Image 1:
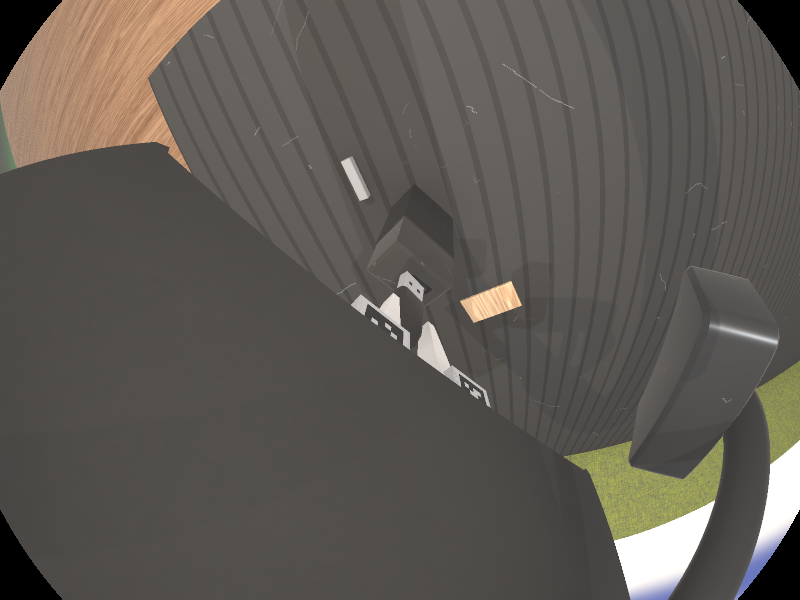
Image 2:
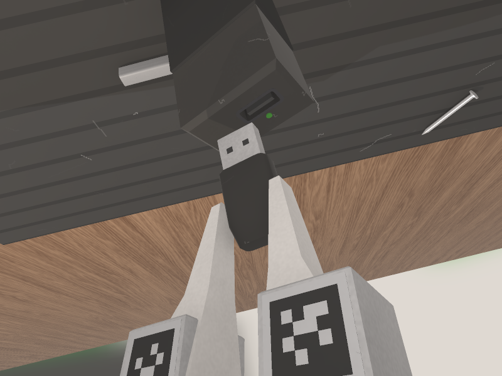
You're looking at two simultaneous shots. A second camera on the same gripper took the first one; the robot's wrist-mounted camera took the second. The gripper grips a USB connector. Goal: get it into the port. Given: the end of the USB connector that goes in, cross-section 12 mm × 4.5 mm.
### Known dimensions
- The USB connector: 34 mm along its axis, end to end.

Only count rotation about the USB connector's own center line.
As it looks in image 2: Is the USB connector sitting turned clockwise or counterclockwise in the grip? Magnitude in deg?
8° clockwise
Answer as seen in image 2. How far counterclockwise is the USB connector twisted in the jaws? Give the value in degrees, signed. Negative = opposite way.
-8
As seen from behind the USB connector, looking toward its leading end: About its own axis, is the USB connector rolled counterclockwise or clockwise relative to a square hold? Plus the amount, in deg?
8° clockwise
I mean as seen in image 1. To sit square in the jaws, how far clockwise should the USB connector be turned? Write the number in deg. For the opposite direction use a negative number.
-8
